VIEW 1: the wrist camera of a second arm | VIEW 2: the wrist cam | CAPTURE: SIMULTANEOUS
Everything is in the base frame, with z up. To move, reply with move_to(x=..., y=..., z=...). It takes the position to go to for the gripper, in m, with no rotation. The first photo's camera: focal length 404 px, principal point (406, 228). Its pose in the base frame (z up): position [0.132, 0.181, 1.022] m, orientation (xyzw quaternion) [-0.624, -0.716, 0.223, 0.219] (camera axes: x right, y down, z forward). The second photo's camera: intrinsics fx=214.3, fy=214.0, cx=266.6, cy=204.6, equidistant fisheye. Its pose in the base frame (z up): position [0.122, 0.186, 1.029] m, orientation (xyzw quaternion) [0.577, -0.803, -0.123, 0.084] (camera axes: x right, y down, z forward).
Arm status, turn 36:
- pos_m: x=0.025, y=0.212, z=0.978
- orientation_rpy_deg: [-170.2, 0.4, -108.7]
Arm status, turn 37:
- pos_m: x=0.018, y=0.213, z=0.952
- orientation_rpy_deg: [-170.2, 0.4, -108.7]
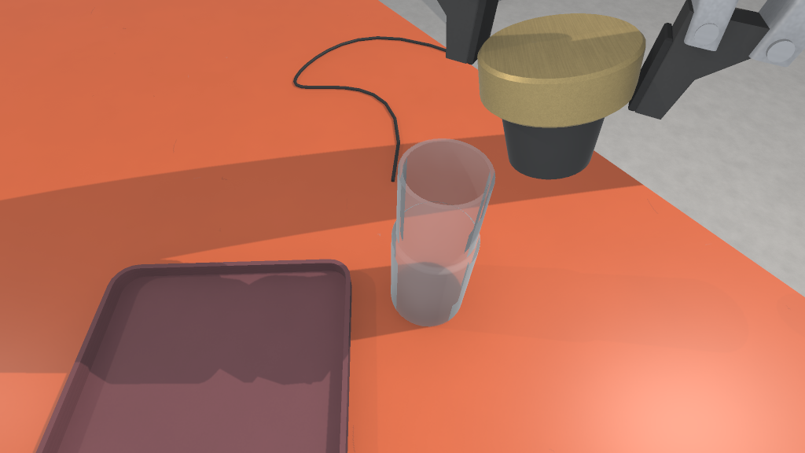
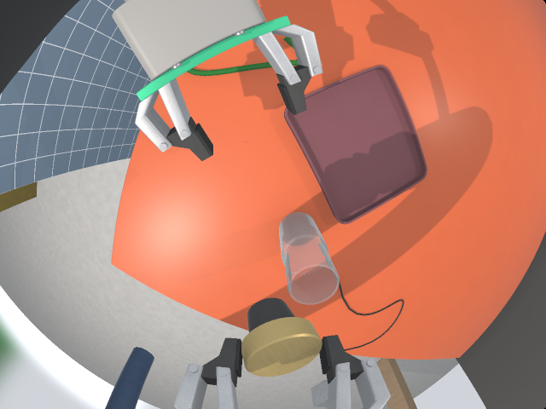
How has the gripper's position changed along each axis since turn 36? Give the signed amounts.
x=-0.007, y=0.001, z=-0.026
